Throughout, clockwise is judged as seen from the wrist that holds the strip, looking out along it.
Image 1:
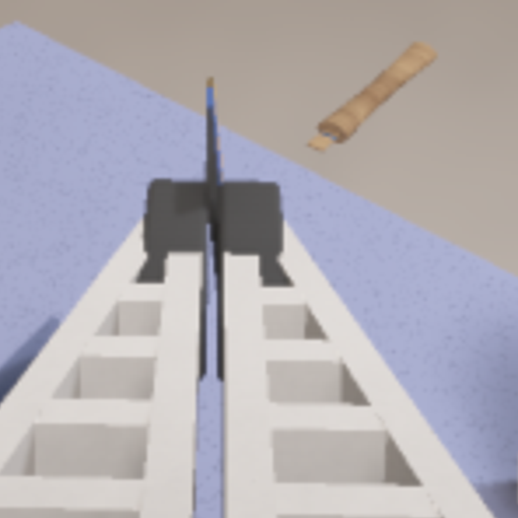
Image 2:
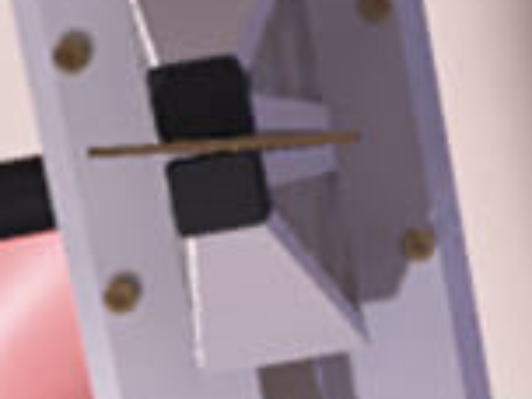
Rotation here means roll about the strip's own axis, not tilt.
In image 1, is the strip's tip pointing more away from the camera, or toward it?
Away
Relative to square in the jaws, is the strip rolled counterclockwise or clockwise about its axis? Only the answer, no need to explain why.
Counterclockwise
